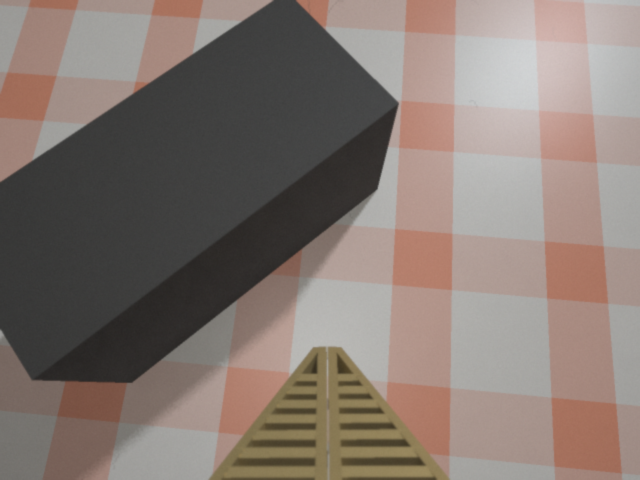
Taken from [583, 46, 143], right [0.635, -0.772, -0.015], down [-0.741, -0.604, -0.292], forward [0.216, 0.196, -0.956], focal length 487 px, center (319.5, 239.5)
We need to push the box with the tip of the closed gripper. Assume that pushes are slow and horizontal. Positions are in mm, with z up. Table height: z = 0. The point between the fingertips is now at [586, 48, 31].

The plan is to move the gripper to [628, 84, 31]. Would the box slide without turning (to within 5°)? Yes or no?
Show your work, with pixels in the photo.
The push goes from [327, 373] to [324, 149].
In the photo, it goes mostly up.
The center of mass is at [202, 203]. Projected to the push's height, it's at [196, 194].
The push's line passes right of the center of mass.
Pushing up, right of the center of mass, turns it counterclockwise.
Answer: No
